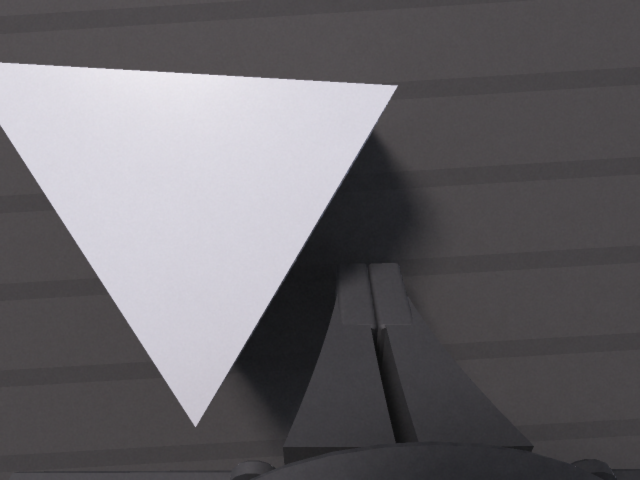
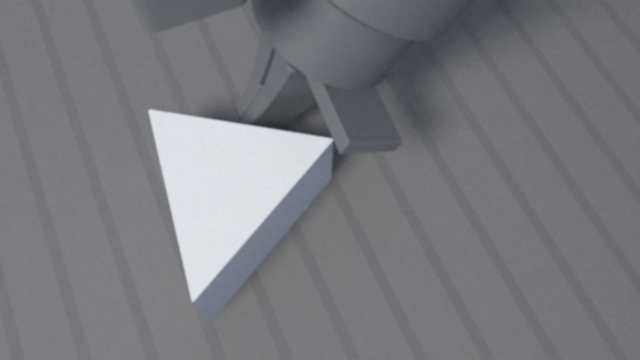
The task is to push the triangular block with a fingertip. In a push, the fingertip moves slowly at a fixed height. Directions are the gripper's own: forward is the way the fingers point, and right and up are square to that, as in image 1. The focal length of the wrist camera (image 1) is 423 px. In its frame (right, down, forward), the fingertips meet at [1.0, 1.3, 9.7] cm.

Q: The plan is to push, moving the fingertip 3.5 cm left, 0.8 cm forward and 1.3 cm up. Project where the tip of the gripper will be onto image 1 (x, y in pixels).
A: [210, 232]

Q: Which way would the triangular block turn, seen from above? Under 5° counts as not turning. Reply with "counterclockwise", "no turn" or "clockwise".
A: clockwise
